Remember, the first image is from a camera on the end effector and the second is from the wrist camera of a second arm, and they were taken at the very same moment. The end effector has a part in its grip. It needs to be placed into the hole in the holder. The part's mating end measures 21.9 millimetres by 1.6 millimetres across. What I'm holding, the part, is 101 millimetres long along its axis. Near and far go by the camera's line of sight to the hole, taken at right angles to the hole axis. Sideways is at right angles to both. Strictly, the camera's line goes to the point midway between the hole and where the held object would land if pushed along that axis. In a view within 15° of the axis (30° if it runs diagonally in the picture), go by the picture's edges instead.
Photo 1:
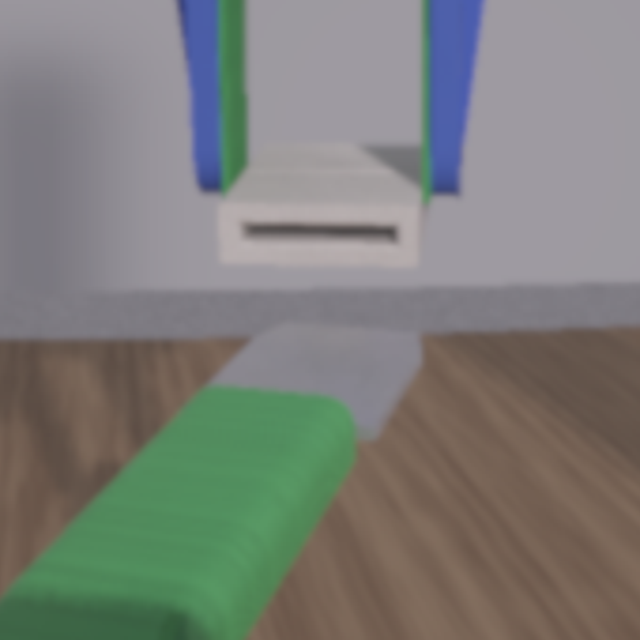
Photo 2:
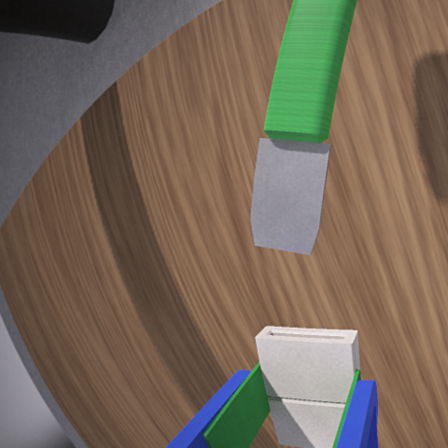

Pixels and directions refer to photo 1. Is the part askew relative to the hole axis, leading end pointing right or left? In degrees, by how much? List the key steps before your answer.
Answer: Leading end at (352, 330)
50 mm back along its center line: (221, 497)
If it were straight, that would be at (301, 507)
The difference has a component of 78.2 px left
At about 10.28 px/mm, that's 78.2 / 10.28 = 7.6 mm
Its tail end leans asin(7.6 / 50) = 9° that way, so its leading end points right
Answer: right, 9°
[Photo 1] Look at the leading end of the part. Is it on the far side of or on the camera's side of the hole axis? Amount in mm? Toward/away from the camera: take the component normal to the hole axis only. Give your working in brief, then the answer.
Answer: Photo 1: leading end at (352, 330), hole at (317, 235)
Photo 2: leading end at (282, 249), hole at (305, 334)
Let g be the gap along the axis, d the offset away from photo 1's camera, and s the offset to the right in photo 1
s ≈ 8.9 mm
In photo 1 it looks 9.6 mm out along the axis: 0.31 g + 0.95 d - 0.07 s = 9.6
In photo 2 it looks 25.1 mm out along the axis: 0.92 g + 0.3 d + 0.26 s = 25.1
Solving: g = 23.8 mm, d = 3.0 mm
Answer: far side, 3.0 mm
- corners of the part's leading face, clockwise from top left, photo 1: (285, 322), (419, 332), (419, 338), (286, 328)
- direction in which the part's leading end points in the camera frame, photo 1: [0.19, -0.21, 0.96]
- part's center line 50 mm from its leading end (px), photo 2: (306, 79)
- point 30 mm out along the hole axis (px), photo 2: (297, 231)
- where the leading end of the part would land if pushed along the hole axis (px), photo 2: (289, 325)
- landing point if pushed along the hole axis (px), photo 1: (368, 274)
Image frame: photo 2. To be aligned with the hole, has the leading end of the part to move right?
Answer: yes
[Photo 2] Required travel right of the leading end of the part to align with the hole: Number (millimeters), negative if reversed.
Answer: 4.6
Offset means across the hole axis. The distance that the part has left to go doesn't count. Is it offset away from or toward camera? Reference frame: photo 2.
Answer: Away
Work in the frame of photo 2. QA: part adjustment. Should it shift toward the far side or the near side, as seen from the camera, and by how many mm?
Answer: Near side, 8.2 mm
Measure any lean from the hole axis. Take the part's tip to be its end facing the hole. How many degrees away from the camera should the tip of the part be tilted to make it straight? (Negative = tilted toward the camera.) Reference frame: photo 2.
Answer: -4°
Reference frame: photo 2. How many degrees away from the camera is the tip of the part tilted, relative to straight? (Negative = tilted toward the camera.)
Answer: 4°
